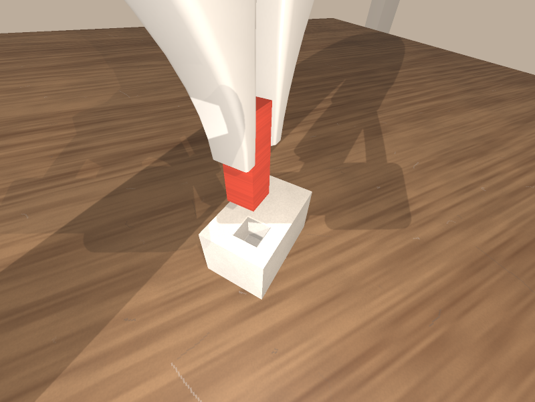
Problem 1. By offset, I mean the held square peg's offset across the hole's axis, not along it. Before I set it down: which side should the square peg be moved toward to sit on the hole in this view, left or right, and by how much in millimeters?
Right, 1.1 millimeters
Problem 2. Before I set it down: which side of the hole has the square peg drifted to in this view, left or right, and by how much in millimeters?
Left, 1.1 millimeters
